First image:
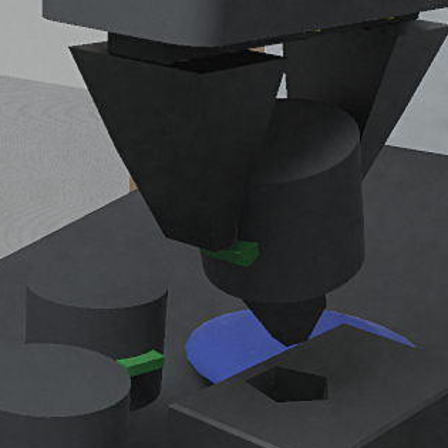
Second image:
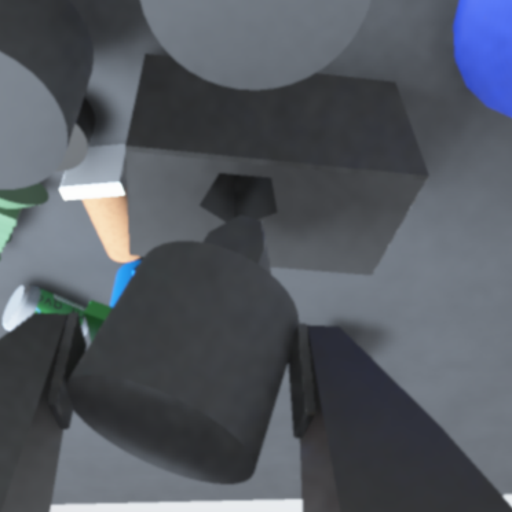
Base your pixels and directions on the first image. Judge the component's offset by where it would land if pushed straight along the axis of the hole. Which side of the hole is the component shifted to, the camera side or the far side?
The far side, 3.1 mm.
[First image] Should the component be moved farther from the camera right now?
No
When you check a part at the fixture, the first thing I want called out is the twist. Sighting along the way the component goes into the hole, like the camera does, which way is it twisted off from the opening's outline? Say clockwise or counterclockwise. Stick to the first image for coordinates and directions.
counterclockwise
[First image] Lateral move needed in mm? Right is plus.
1.3 mm
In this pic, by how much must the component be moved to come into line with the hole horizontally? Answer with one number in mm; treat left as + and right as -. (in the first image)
-1.3 mm
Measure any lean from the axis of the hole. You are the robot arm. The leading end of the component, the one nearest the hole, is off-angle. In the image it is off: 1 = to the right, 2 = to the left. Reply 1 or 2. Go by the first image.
1
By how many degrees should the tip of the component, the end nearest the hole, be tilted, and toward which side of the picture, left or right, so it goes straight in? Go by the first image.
10° to the left
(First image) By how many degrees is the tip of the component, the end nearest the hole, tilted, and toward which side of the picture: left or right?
10° to the right
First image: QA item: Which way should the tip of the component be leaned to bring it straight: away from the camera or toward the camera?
The tip should be leaned 16° toward the camera.
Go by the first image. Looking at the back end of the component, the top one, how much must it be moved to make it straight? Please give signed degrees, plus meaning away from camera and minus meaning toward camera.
+16°
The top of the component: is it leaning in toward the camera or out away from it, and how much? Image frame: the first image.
In toward the camera, 16 degrees
